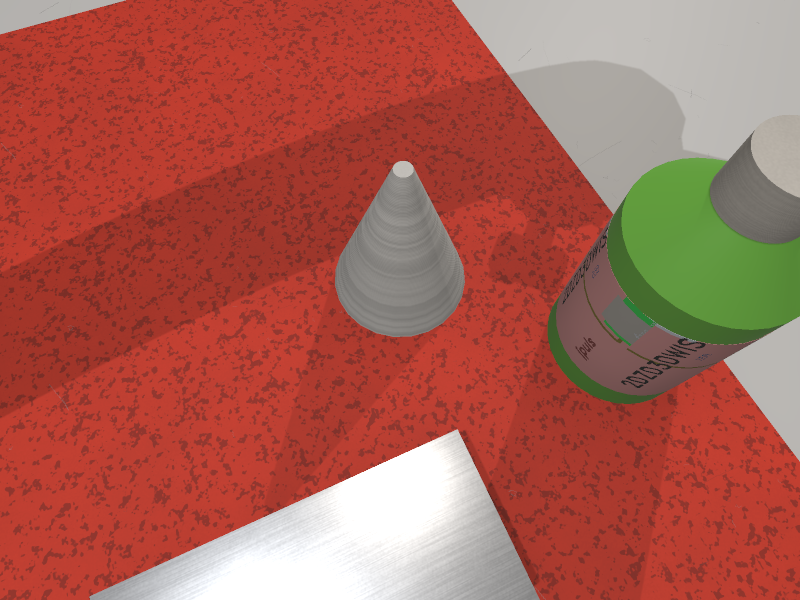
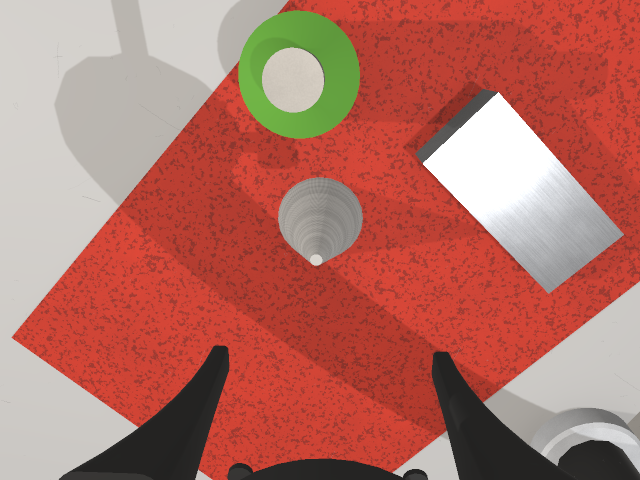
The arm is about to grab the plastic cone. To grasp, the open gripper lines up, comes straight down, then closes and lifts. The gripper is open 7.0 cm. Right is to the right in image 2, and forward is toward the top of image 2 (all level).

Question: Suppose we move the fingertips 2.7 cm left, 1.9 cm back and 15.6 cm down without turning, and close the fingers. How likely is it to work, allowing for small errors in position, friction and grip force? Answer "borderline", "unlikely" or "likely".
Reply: likely

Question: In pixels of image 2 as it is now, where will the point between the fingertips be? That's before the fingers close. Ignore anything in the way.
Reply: (291, 248)

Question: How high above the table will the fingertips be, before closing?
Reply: 6.1 cm

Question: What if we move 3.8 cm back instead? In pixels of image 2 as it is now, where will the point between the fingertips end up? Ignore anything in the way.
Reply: (329, 448)

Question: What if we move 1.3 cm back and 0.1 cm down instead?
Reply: (329, 391)

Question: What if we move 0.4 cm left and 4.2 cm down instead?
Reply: (321, 304)

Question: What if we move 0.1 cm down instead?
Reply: (330, 359)

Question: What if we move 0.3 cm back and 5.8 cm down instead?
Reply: (331, 293)

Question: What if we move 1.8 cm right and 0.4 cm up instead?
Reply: (382, 368)

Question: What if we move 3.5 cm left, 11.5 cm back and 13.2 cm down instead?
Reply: (279, 396)
